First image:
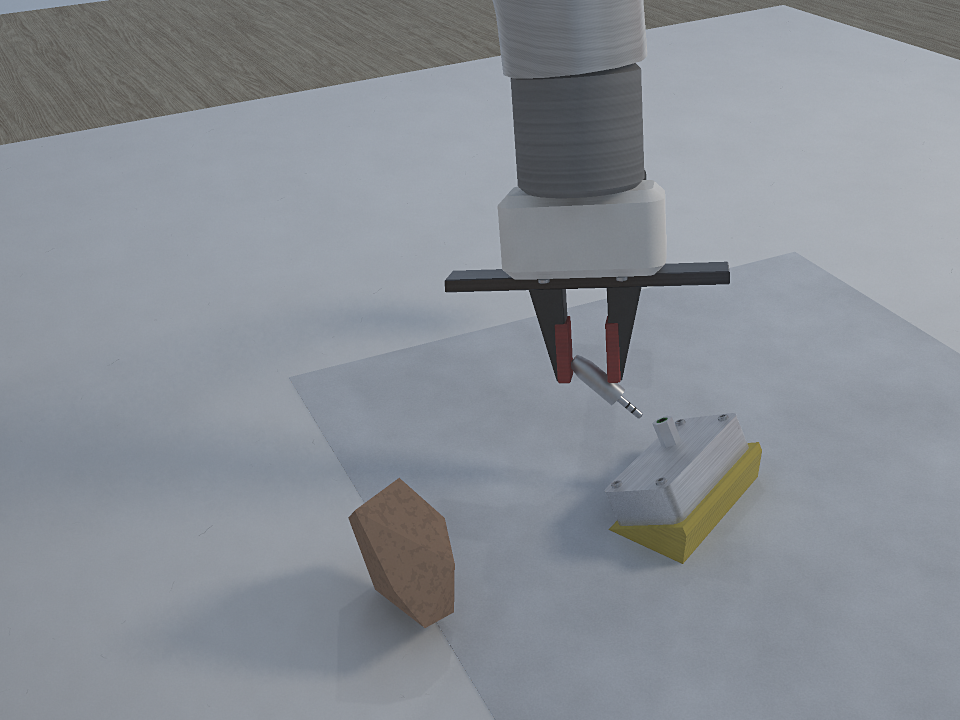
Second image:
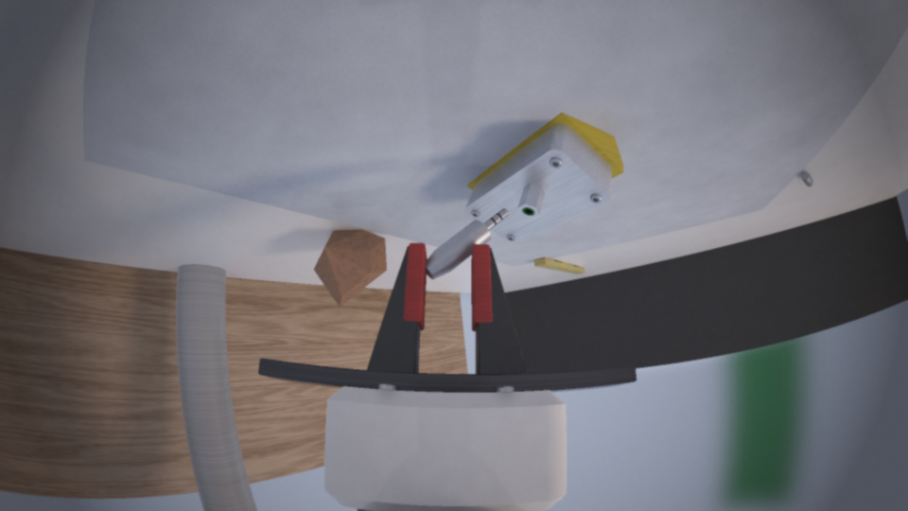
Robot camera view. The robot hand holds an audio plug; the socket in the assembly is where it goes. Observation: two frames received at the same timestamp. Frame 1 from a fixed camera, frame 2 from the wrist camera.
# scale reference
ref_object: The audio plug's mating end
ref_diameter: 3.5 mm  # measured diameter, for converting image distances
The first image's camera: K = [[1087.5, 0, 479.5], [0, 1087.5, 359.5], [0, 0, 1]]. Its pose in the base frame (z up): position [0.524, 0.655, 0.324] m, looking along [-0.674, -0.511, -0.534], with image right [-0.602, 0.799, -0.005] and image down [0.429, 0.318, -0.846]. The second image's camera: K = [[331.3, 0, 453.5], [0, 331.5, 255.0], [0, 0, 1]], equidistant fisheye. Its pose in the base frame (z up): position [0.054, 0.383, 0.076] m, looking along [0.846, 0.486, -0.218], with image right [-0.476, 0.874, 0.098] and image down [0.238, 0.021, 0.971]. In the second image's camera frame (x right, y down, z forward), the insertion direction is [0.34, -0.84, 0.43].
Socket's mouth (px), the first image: x=662, y=420
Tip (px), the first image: x=641, y=416
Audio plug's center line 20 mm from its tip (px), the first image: x=608, y=388
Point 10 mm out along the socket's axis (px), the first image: x=654, y=401
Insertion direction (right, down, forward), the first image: [0.39, 0.89, 0.22]
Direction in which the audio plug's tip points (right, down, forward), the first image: [0.77, 0.64, 0.04]
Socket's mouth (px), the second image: x=528, y=211
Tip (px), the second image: x=506, y=211
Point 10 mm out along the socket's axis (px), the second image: x=522, y=230
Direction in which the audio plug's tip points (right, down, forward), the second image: [0.74, -0.58, 0.33]
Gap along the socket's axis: 4 mm
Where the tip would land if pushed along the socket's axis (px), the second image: x=509, y=202
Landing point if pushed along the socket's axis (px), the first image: x=644, y=424
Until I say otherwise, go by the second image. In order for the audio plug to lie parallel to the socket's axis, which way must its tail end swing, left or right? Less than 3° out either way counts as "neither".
Right
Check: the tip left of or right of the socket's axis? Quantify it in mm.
9 mm left
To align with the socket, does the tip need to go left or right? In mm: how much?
9 mm right
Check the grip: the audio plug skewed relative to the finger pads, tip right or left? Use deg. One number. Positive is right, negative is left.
47
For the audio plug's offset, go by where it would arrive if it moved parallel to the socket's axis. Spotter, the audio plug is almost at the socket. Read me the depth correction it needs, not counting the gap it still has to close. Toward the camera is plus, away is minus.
-2 mm
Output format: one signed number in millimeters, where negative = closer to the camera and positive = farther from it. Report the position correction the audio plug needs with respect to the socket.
2
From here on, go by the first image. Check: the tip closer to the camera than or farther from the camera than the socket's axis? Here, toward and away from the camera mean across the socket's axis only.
Farther
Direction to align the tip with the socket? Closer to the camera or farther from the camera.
Closer
